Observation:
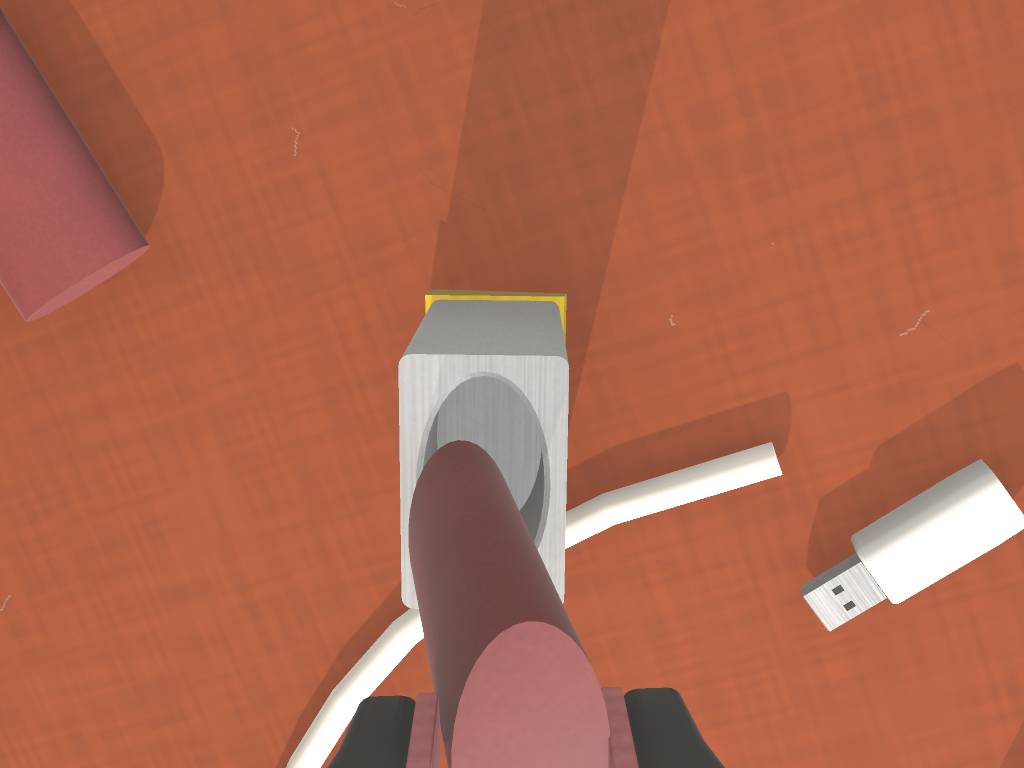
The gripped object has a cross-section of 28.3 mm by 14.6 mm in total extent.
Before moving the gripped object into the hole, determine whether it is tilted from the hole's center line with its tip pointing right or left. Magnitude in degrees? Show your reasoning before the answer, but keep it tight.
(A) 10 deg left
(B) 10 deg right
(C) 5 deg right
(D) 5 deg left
Tip at (462, 540)
50 mm back along its center line: (529, 754)
If it were straight, that would be at (430, 742)
The difference has a component of 99.9 px right
At about 11.02 px/mm, that's 99.9 / 11.02 = 9.1 mm
Its back end leans asin(9.1 / 50) = 10° that way, so its tip points left
So: A

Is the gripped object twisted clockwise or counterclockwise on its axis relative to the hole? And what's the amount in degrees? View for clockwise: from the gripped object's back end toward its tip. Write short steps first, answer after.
Across its tip, its midline runs from (408, 545) to (515, 535)
Matched to the hole, that would run from (408, 543) to (515, 537)
So it's rolled about 2° counterclockwise
So: Counterclockwise, 2 deg

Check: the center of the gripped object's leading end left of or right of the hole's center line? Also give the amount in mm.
Left, 1.7 mm

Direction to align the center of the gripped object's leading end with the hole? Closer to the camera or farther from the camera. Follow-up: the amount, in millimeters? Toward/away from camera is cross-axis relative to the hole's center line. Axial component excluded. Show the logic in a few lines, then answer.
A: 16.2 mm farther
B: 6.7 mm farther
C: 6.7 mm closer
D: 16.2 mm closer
Tip at (462, 540), hole at (483, 485)
Gap along the axis ≈ 3.9 mm
Pushed straight in, it lands at (464, 529)
Its miss has a component of 46.2 px farther from the camera
Scale that way ≈ 6.91 px/mm
Offset = 46.2 / 6.91 = 6.7 mm
So: C

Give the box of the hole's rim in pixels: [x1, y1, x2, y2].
[422, 378, 544, 588]

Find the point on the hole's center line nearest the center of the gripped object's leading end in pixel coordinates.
(482, 495)

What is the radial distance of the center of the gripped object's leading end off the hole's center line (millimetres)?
6.9 mm
